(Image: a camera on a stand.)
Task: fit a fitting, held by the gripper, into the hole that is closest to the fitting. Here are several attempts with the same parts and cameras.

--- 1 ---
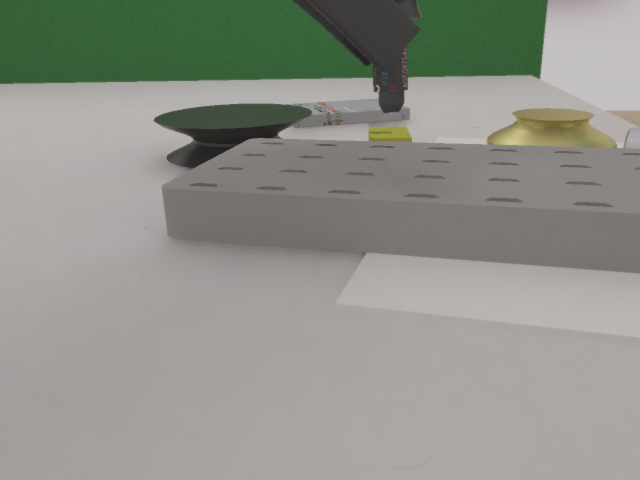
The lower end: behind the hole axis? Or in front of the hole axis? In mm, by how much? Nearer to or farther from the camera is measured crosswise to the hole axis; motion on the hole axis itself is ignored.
1.2 mm in front

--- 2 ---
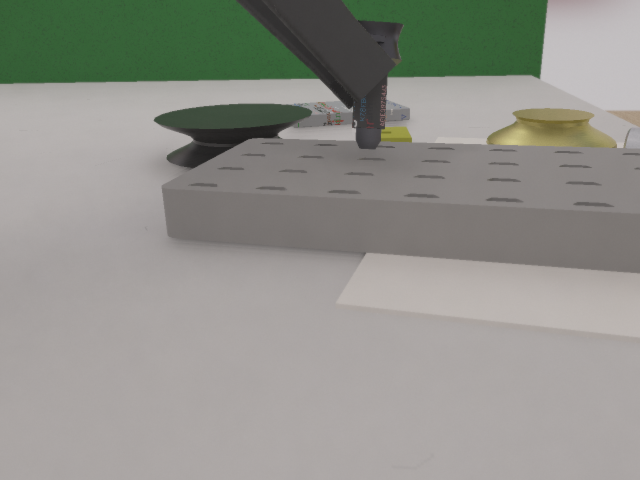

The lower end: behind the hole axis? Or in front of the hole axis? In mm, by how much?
0.4 mm in front

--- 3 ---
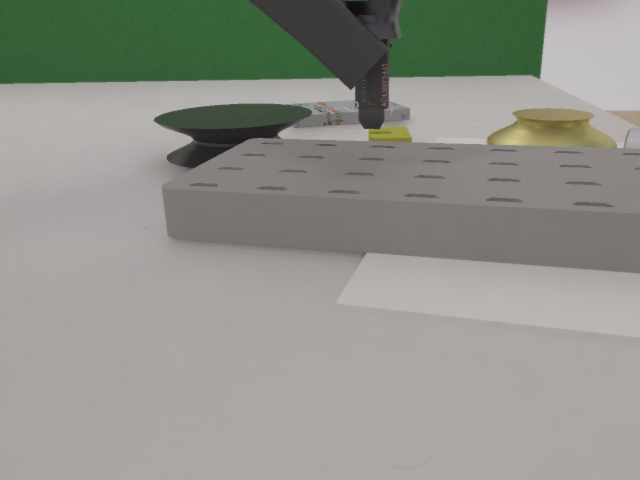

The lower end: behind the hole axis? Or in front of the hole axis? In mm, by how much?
0.0 mm

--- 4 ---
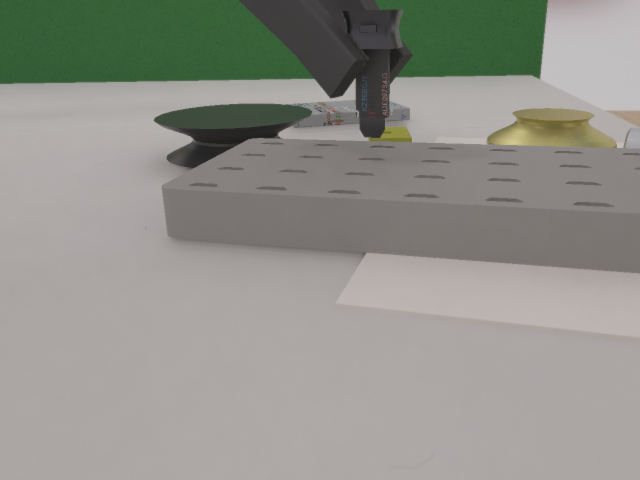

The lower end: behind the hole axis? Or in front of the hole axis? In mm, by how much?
0.7 mm in front

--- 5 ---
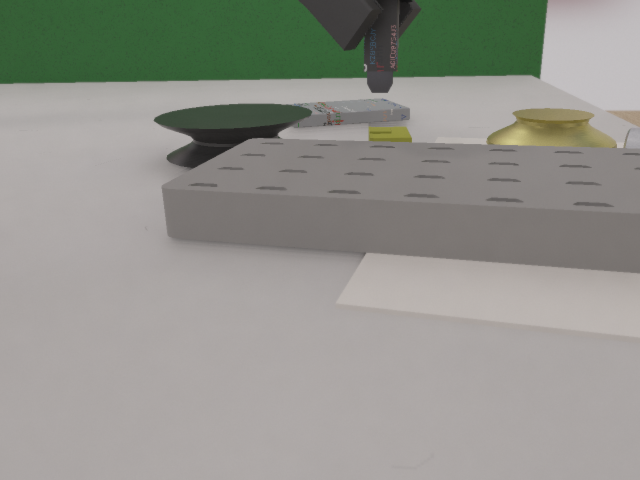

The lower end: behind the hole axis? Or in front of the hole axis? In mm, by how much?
4.4 mm behind

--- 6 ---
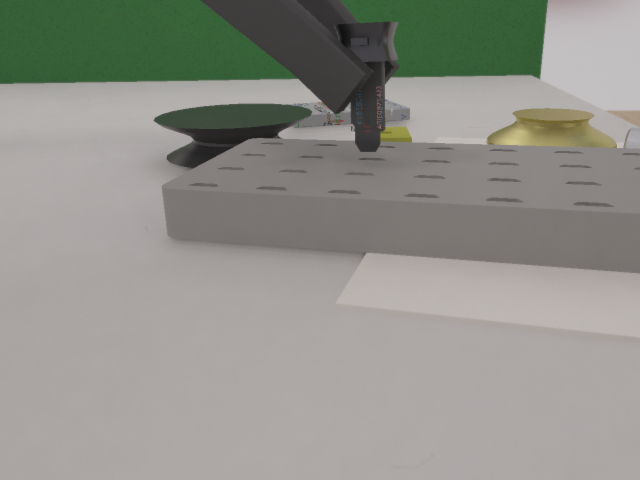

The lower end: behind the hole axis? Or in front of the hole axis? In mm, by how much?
6.8 mm in front

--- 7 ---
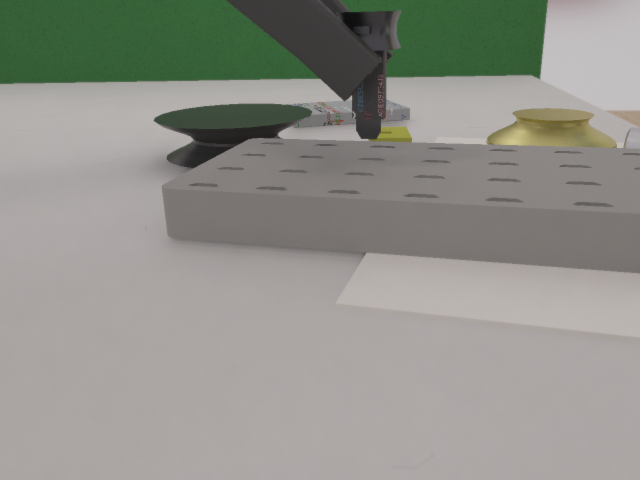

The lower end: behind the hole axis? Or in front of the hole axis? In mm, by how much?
1.3 mm in front

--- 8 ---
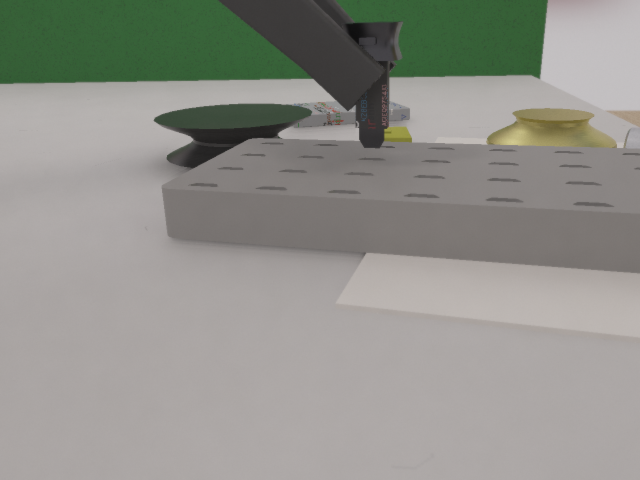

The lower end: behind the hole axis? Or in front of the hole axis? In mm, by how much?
0.0 mm
